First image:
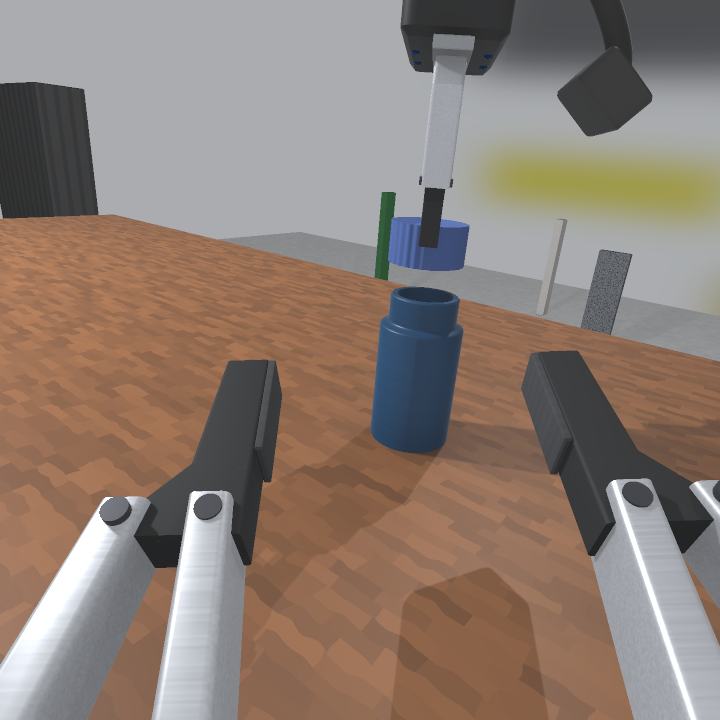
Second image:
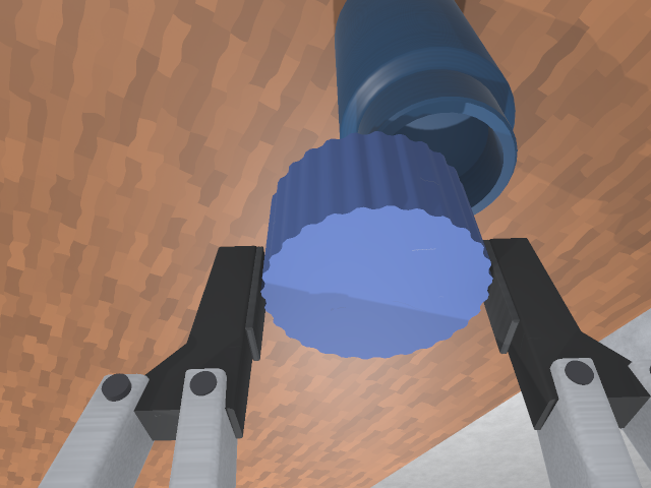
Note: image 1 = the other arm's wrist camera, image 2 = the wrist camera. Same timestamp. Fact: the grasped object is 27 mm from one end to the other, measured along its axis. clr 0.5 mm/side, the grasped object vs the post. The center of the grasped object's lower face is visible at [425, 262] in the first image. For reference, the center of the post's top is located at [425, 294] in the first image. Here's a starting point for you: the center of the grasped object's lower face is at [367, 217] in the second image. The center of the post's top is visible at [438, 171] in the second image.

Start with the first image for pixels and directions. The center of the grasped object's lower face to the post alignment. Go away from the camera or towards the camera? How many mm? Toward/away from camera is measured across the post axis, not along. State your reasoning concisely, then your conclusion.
The first image: leading end at [425, 262], post at [425, 294]
The second image: leading end at [367, 217], post at [438, 171]
Let g be the gap along the axis, d the offset away from the first image's camera, and s the offset to the right in the first image
s ≈ -2.5 mm
In the first image it looks 21.4 mm out along the axis: 0.97 g + 0.24 d = 21.4
In the second image it looks -20.9 mm across the axis (right is positive): -0.93 d + 0.37 s = -20.9
Solving: g = 16.7 mm, d = 21.5 mm
Final answer: Towards, 21.5 mm

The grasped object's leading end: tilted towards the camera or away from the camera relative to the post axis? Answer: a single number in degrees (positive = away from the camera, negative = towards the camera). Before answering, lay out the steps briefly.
If it were straight, the grasped object would be seen about 80° from end-on
It's seen about 80° from end-on
Its rear end leans 80 - 80 = 0°
Final answer: 0

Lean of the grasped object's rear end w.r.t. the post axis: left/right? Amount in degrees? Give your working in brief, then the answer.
Leading end at [425, 262]
10 mm back along its center line: [427, 248]
If it were straight, that would be at [427, 248]
The difference has a component of 0.0 px left
At about 1.5 px/mm, that's 0.0 / 1.5 = 0.0 mm
Its rear end leans asin(0.0 / 10) = 0° that way
Final answer: 0°

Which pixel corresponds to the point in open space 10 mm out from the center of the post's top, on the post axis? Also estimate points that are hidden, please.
[427, 279]

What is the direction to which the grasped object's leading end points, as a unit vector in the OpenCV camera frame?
[-0.07, 0.93, 0.37]

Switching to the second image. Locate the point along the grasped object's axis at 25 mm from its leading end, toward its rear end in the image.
[375, 287]

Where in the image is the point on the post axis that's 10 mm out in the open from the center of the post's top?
[444, 192]

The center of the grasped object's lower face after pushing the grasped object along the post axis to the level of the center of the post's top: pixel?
[363, 180]

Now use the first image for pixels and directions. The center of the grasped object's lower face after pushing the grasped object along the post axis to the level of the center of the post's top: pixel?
[422, 287]
